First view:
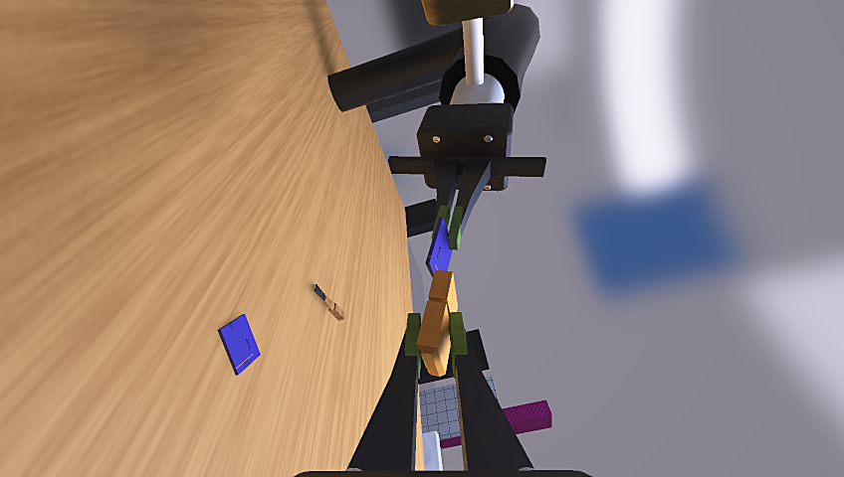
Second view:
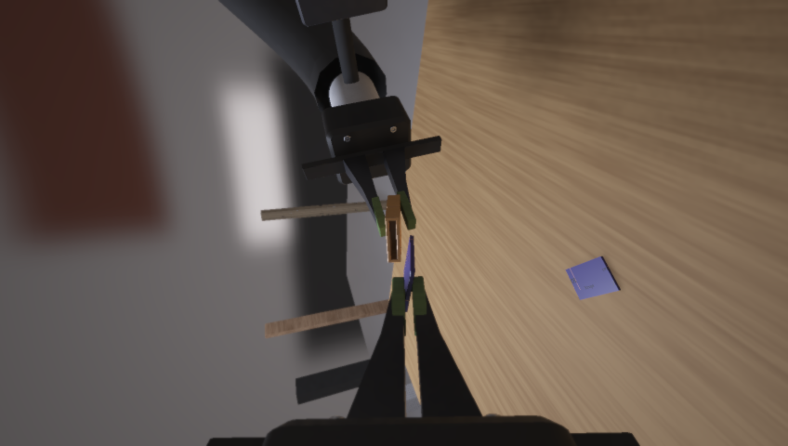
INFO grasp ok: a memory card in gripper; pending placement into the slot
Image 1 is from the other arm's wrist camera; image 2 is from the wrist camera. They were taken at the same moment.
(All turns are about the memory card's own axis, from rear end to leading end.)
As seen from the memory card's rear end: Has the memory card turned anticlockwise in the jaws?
No

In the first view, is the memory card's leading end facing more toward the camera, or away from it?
Toward
